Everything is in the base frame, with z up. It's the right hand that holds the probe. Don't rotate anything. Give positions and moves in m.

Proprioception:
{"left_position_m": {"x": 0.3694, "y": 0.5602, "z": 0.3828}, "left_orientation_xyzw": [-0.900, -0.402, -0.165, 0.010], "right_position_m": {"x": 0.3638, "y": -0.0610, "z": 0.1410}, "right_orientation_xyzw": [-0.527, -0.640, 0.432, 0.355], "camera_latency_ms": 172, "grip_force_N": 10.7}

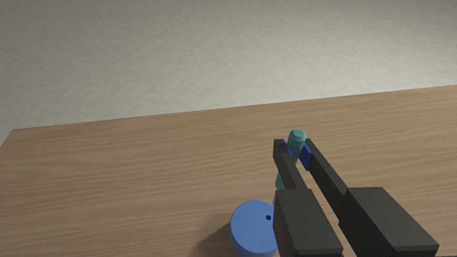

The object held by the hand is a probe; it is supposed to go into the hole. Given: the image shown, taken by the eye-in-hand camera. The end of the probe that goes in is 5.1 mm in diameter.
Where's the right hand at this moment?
{"x": 0.3638, "y": -0.0610, "z": 0.1410}
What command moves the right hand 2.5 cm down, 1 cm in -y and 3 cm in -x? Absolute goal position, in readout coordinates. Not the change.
{"x": 0.3338, "y": -0.0710, "z": 0.1160}
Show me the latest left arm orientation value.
[-0.900, -0.402, -0.165, 0.010]
